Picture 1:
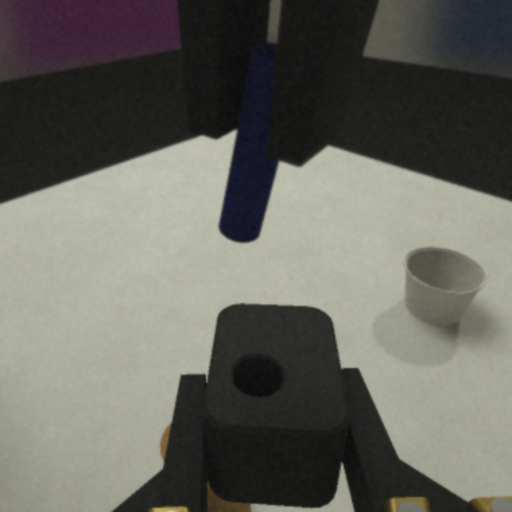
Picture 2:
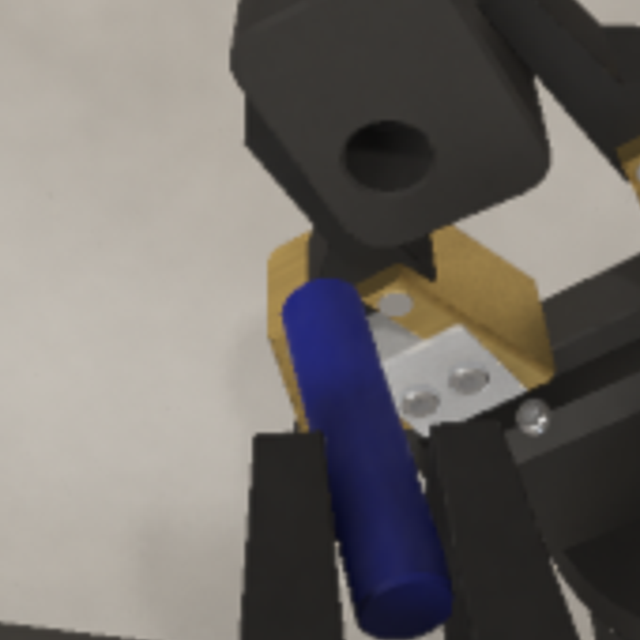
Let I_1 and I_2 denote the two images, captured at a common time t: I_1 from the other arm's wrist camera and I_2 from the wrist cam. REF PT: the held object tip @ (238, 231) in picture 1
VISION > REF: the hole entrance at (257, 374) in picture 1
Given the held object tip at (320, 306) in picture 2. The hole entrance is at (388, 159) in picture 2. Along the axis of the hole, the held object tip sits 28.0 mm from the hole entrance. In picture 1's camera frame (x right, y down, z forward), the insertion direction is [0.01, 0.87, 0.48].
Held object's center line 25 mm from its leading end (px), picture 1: (269, 96)
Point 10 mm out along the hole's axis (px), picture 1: (258, 335)
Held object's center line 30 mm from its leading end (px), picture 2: (403, 595)
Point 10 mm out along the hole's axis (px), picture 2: (390, 216)
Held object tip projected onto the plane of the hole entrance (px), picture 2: (326, 130)
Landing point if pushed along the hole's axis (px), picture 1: (239, 347)
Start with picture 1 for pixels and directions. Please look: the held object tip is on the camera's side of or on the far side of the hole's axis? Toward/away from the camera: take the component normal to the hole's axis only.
Far side
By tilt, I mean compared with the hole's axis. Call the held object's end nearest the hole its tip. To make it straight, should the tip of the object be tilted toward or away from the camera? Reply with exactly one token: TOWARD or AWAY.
TOWARD
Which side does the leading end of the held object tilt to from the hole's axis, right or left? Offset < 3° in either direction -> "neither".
Left
